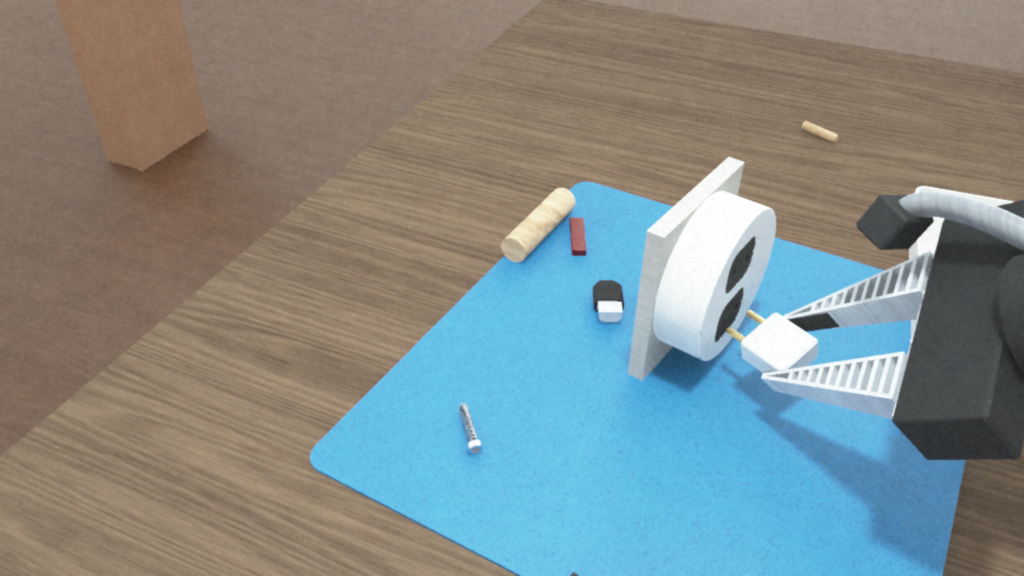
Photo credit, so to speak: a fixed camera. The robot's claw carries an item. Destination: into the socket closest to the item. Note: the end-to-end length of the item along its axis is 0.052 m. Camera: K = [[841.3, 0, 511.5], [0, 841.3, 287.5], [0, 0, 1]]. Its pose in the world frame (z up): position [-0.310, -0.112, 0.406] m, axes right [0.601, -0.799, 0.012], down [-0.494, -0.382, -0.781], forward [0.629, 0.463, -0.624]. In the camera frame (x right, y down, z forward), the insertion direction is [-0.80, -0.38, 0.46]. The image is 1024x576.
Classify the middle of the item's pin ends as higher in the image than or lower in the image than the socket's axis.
lower
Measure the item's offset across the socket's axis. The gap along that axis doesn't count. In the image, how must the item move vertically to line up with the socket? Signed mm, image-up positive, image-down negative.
+2 mm
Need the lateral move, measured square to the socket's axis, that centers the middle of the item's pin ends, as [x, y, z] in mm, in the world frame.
[0.0, 0.0, 2.0]
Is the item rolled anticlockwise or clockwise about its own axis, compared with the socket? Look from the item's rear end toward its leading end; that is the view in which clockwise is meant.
anticlockwise
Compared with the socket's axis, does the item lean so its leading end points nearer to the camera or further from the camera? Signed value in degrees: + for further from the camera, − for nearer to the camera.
13
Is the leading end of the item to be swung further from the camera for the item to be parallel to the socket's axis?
no
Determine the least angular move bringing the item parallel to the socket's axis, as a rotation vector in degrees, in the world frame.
[1, 0, 17]
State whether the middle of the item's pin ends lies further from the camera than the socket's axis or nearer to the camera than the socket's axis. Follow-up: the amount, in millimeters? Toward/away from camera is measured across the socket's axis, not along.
Can't tell exactly from this view: probably between 7 mm nearer and 4 mm further. A closer look or another angle would help.
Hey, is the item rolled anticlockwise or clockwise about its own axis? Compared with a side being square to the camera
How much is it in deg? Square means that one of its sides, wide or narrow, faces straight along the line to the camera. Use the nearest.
clockwise, 28°
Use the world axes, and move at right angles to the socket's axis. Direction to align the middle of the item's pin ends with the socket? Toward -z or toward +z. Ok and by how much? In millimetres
+z, 2 mm
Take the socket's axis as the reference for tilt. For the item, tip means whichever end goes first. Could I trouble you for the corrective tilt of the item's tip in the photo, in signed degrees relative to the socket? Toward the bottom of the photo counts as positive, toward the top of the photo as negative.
+10°
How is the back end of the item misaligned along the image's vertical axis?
Tilted down
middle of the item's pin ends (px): (738, 320)
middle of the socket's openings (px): (729, 314)
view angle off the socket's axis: 76°
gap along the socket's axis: 6 mm
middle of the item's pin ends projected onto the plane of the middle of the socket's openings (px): (729, 316)
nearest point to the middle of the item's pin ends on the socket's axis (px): (738, 318)
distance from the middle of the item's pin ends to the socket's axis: 2 mm
